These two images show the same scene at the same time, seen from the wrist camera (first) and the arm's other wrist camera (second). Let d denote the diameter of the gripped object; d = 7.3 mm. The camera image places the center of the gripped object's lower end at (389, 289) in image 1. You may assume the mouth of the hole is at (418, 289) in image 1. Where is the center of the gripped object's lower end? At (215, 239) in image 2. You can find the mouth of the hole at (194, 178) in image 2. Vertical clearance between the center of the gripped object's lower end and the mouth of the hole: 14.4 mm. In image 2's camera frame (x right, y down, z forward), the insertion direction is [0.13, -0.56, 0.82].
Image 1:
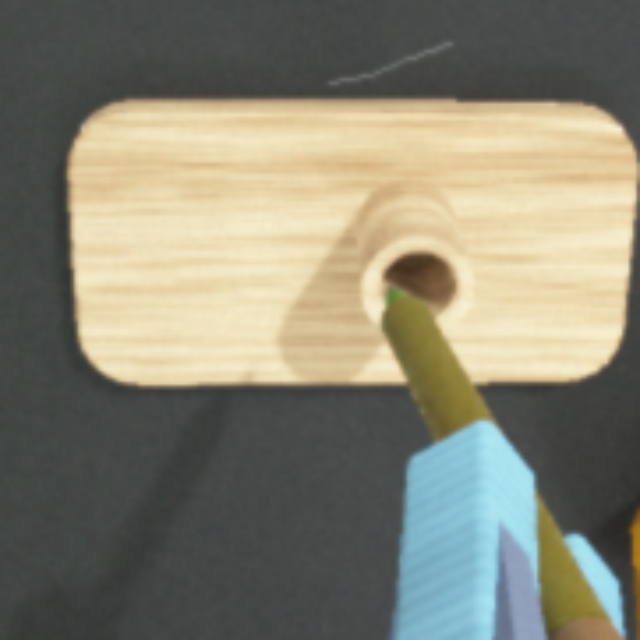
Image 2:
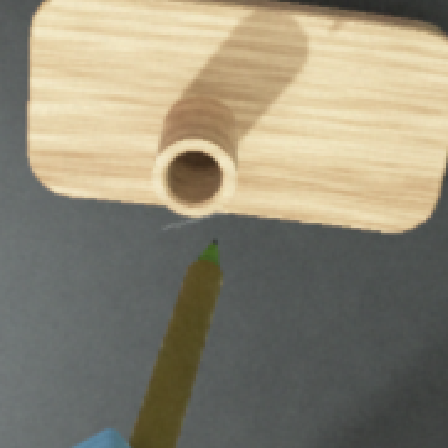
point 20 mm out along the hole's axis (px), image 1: (428, 345)
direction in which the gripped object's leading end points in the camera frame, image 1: [-0.23, -0.34, 0.91]
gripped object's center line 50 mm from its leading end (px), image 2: (166, 398)
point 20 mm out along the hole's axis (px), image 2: (188, 220)
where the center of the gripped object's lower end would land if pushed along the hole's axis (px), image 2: (217, 208)
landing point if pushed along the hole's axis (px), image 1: (383, 252)
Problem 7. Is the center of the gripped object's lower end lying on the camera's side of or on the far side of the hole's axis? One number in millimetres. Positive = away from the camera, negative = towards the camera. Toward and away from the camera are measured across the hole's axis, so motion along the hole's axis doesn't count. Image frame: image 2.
6.5
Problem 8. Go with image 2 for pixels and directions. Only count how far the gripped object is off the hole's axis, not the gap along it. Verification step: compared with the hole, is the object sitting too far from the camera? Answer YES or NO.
YES
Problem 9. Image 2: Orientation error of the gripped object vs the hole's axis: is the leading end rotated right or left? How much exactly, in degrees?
right, 6 degrees
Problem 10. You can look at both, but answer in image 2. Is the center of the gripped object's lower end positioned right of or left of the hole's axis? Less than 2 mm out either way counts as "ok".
right
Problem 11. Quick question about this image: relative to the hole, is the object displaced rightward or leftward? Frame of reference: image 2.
It's displaced rightward.
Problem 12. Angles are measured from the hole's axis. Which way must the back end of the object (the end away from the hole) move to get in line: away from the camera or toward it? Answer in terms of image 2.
Toward it
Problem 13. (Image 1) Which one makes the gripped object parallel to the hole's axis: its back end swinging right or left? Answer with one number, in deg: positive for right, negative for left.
-7
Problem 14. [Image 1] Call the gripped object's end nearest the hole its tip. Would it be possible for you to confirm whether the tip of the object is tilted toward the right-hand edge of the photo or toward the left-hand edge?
It is tilted toward the left-hand edge.
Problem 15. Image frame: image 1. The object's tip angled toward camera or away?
away
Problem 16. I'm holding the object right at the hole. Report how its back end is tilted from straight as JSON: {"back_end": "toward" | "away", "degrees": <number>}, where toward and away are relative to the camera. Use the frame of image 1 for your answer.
{"back_end": "toward", "degrees": 3}
